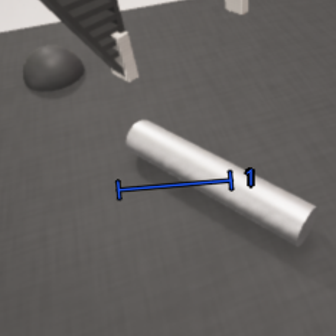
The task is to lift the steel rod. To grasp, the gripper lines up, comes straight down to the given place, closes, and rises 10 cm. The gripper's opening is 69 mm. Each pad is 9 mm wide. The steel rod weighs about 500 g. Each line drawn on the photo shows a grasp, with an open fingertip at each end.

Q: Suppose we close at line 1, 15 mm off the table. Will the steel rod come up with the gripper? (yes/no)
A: no
